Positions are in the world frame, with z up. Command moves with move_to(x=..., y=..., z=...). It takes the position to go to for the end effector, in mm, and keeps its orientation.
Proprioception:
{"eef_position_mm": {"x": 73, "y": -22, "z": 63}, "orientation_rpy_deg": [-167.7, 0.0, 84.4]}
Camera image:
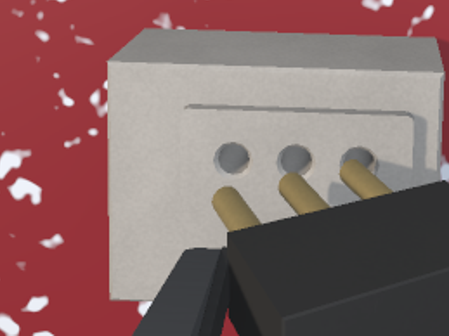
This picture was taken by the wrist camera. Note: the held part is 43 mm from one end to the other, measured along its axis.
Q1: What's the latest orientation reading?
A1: [-167.7, 0.0, 84.4]

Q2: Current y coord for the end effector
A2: -22
